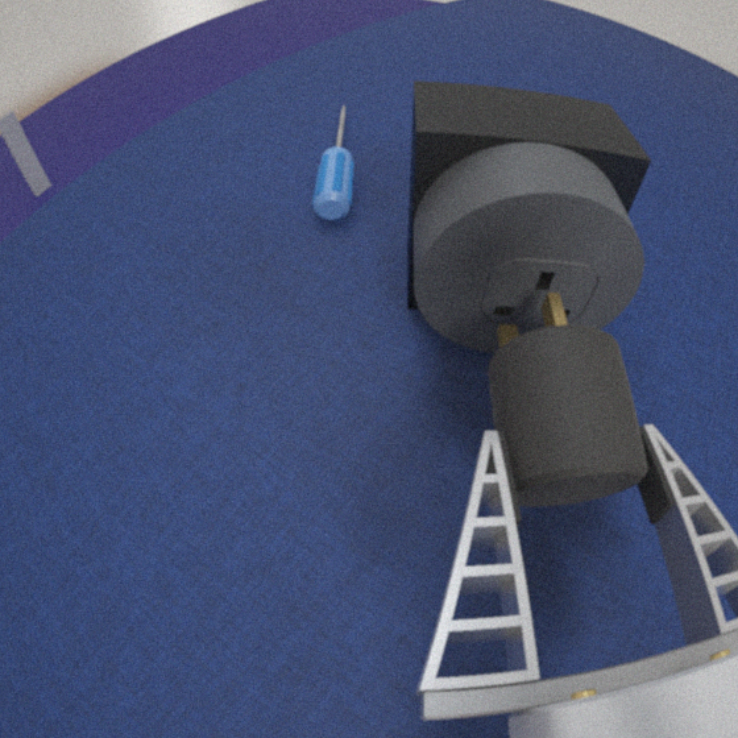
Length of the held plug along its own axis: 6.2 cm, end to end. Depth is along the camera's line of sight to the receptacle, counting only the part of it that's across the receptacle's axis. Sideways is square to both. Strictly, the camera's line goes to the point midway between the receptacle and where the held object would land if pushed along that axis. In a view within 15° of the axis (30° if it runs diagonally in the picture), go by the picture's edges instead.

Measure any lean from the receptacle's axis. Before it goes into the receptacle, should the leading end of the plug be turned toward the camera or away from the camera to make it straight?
away
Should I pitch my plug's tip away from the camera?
Yes.
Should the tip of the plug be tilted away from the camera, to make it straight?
Yes
